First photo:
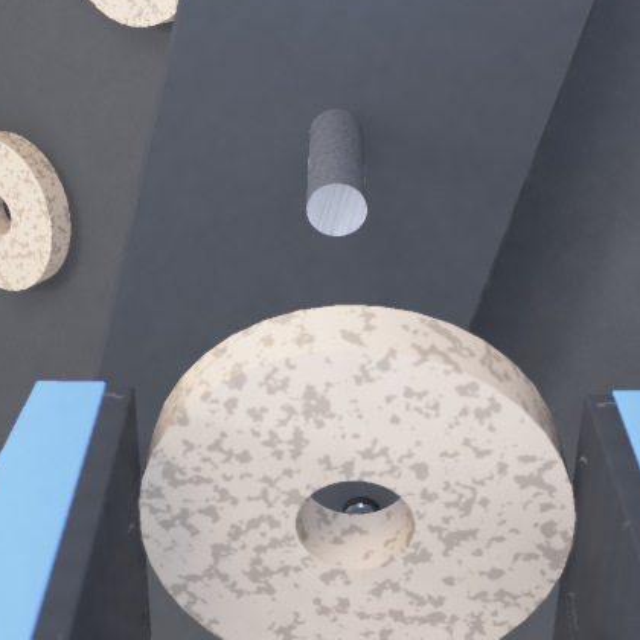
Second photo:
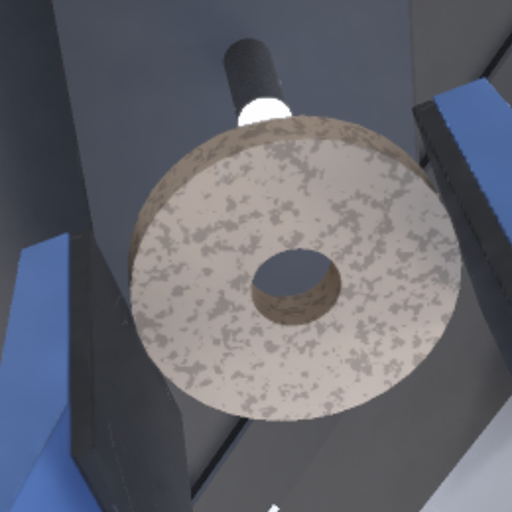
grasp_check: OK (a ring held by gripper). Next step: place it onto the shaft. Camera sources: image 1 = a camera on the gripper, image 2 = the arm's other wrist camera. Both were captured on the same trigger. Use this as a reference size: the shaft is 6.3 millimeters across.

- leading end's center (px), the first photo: (355, 472)
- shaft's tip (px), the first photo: (336, 210)
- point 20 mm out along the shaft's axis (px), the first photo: (337, 327)
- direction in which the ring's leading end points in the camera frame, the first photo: [0.03, -0.39, 0.92]
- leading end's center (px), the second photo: (287, 259)
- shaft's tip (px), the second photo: (265, 122)
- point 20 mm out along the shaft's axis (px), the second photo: (289, 205)
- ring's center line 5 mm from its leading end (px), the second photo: (295, 287)
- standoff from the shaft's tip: 34 mm
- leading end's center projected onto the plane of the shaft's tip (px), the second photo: (246, 106)
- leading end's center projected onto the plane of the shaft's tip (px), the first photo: (349, 233)
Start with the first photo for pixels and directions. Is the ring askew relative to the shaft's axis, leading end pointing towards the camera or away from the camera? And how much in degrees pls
1° towards
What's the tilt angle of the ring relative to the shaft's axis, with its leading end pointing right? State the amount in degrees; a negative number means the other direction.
+1
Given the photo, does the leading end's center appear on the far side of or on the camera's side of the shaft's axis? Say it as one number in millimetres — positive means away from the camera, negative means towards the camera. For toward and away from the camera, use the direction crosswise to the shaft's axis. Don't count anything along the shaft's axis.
+3
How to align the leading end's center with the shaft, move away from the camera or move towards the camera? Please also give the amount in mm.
3 mm towards
